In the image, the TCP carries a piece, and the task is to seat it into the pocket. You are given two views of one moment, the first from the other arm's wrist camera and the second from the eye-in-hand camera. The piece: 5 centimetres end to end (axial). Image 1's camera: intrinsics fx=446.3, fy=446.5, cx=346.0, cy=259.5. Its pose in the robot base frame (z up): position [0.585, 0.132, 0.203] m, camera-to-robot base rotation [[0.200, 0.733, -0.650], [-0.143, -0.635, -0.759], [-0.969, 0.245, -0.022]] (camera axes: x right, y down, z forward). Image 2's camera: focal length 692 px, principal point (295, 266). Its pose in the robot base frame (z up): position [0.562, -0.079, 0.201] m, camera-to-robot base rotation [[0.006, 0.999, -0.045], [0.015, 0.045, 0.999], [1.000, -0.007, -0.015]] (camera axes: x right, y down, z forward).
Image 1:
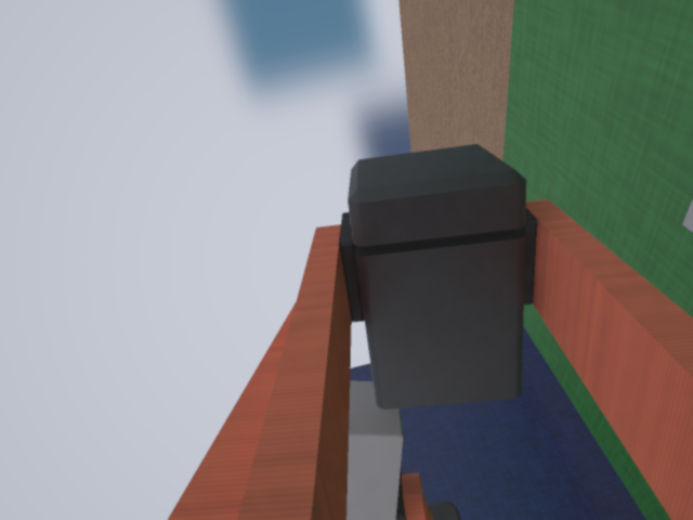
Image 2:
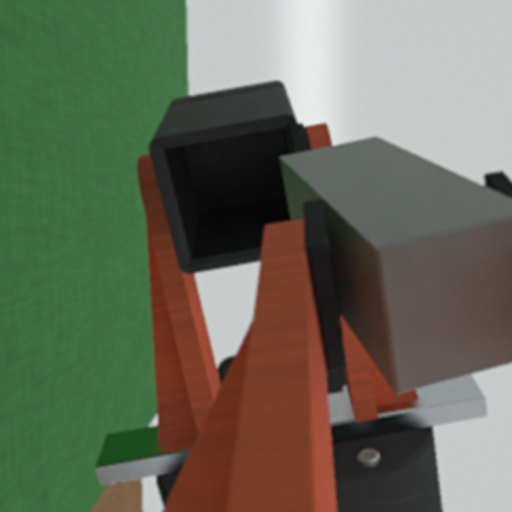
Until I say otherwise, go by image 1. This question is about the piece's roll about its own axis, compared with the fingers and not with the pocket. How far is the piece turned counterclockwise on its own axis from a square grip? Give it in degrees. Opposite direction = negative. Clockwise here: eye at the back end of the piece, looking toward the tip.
+1
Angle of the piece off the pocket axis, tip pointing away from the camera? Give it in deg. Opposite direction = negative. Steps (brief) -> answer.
Tip at (363, 405)
30 mm back along its center line: (360, 494)
If it were straight, that would be at (378, 499)
The difference has a component of 5.7 px farther from the camera
At about 3.54 px/mm, that's 5.7 / 3.54 = 1.6 mm
Its back end leans asin(1.6 / 30) = 3° that way, so its tip points closer to the camera
Answer: -3
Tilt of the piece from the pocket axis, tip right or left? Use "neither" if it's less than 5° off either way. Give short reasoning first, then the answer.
Tip at (363, 405)
30 mm back along its center line: (360, 494)
If it were straight, that would be at (378, 499)
The difference has a component of 17.4 px left
At about 3.98 px/mm, that's 17.4 / 3.98 = 4.4 mm
Its back end leans asin(4.4 / 30) = 8° that way, so its tip points right
Answer: Right
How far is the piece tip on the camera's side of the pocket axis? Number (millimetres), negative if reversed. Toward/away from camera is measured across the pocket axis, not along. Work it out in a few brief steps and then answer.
Image 1: tip at (363, 405), pocket at (438, 359)
Image 2: tip at (335, 194), pocket at (236, 197)
Let g be the gap along the axis, d the offset away from image 1's camera, and s the offset to the right in image 1
s ≈ -17.0 mm
In image 1 it looks 9.5 mm out along the axis: 0.8 g - 0.59 d - 0.07 s = 9.5
In image 2 it looks -1.1 mm out along the axis: 0.31 g - 0.93 d + 0.21 s = -1.1
Solving: g = 11.2 mm, d = 1.1 mm
Answer: -1.1
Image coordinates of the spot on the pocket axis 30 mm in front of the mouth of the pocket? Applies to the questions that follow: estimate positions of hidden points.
(445, 465)
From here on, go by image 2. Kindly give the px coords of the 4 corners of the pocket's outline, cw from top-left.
(162, 150), (285, 128), (304, 241), (190, 262)
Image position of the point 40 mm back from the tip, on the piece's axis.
(427, 273)
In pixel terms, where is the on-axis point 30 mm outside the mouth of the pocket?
(234, 262)
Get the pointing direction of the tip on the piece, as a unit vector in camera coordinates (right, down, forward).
[-0.20, -0.32, 0.93]
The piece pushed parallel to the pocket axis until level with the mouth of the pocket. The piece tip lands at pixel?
(327, 175)
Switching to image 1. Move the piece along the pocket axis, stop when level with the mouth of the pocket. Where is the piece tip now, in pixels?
(356, 364)
